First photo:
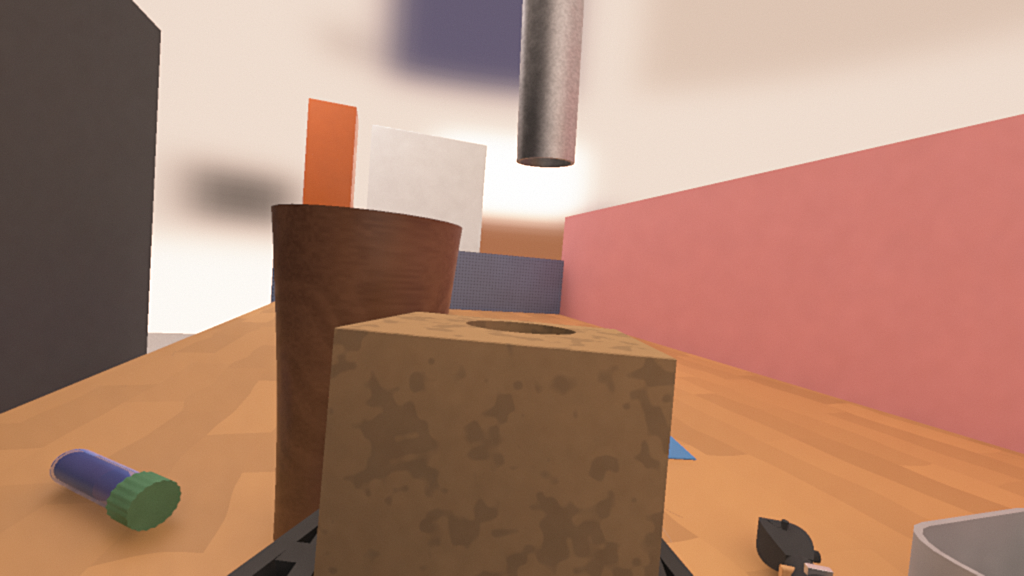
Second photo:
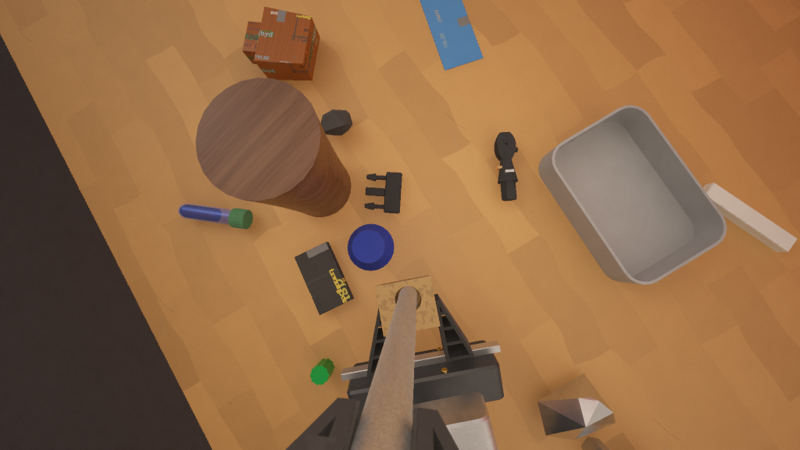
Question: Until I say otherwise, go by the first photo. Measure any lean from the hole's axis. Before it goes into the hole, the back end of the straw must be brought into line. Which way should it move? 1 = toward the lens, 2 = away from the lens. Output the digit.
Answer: 2

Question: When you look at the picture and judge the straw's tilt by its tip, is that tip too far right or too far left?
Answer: The tip is too far right.

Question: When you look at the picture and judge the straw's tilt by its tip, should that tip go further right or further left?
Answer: The tip should go further left.

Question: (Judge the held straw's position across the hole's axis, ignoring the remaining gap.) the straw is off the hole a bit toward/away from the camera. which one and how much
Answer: away, 5 mm

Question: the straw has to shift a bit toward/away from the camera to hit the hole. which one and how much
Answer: toward, 5 mm

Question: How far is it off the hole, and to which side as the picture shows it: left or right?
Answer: 2 mm to the right
